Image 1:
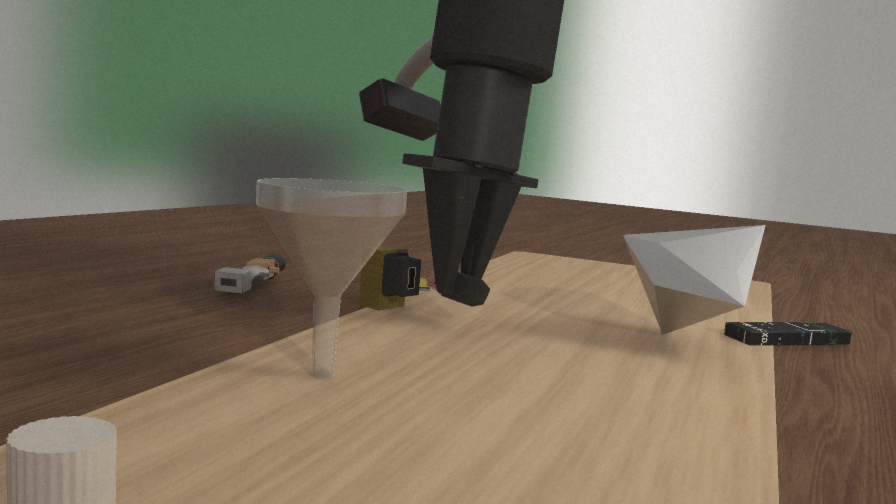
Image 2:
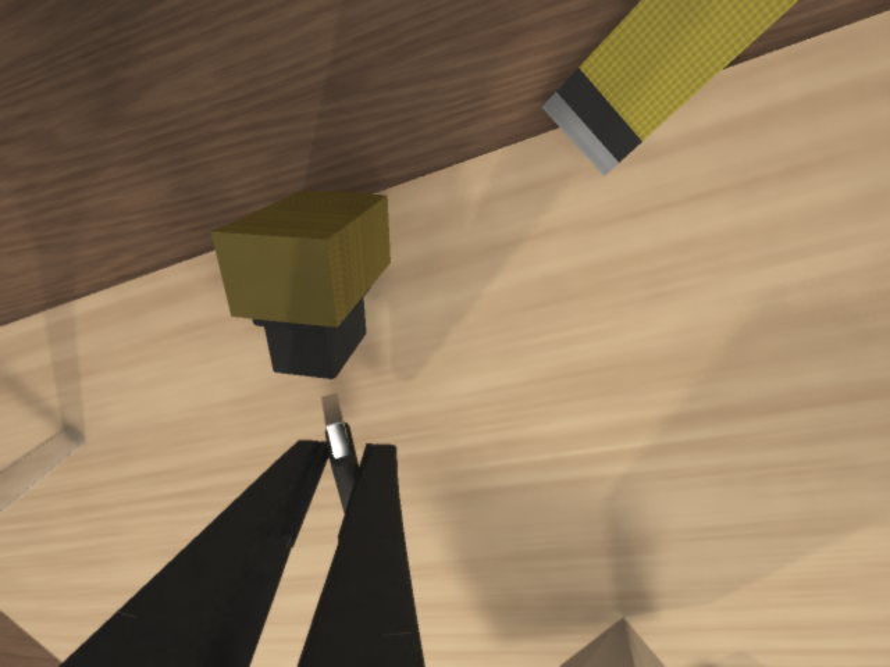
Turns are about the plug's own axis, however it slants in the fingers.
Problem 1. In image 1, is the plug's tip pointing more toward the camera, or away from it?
Away
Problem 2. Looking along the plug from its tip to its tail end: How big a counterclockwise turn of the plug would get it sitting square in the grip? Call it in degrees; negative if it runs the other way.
-22
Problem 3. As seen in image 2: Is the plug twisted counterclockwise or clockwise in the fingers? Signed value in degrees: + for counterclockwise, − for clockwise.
22
